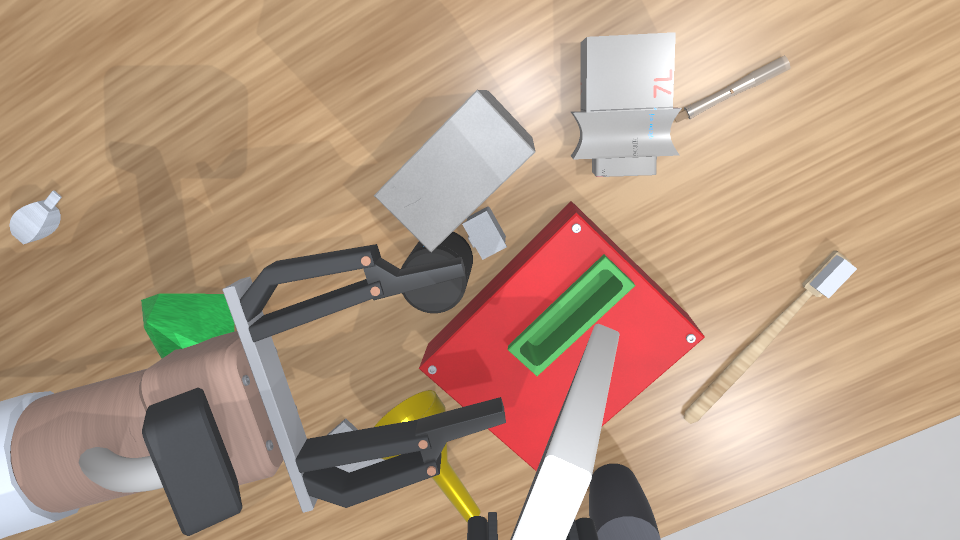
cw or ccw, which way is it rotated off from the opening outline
ccw
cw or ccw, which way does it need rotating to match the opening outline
cw
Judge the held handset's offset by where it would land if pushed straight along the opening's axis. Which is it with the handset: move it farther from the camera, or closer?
Move it closer to the camera, 9.9 mm.
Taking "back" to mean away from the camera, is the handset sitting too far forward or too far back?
too far back
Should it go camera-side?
Yes.
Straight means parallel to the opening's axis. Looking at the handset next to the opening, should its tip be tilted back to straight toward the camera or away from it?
Its tip should be tilted back toward the camera.
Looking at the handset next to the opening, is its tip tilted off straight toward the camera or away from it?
Its tip is tilted off away from the camera.
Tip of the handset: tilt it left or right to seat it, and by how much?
Left by 9°
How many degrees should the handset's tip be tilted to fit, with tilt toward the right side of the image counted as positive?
-9°
